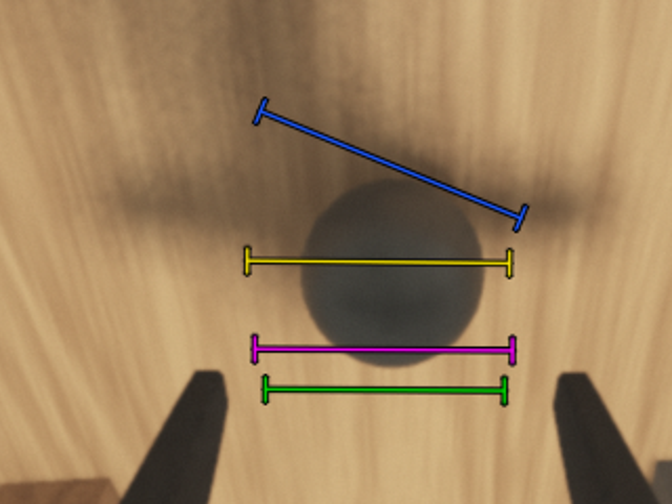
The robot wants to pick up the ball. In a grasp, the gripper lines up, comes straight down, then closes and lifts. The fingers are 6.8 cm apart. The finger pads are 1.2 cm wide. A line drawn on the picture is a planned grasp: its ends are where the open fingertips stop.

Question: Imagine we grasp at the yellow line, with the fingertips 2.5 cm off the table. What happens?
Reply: It's held firmly, and lifts cleanly.
